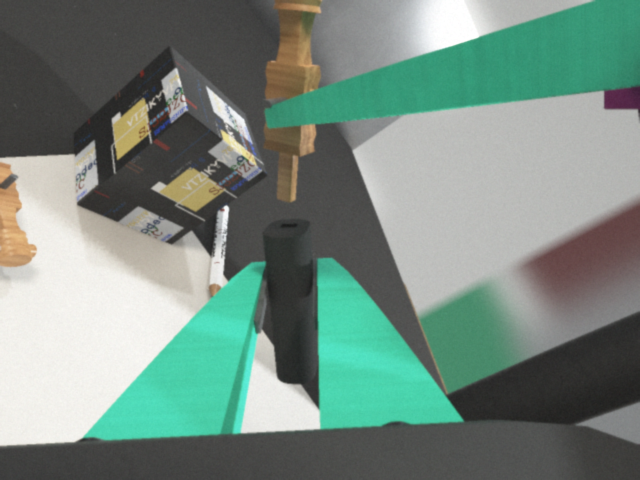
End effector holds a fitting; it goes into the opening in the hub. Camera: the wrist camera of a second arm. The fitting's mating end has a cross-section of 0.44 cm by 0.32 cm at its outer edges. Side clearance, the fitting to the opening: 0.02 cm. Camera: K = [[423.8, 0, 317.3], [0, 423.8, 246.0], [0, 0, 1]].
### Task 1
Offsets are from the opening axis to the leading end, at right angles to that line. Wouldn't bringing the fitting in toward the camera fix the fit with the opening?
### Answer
No
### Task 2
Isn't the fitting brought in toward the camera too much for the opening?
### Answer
Yes
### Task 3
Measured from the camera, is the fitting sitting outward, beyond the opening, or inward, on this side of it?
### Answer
Inward
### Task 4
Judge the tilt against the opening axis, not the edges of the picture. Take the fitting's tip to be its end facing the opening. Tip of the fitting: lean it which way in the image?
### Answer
Right
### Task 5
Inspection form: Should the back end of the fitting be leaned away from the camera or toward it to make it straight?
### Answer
The back end should be leaned 7° away from the camera.
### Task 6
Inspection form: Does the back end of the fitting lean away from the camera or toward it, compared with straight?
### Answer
The back end leans 7° toward the camera.
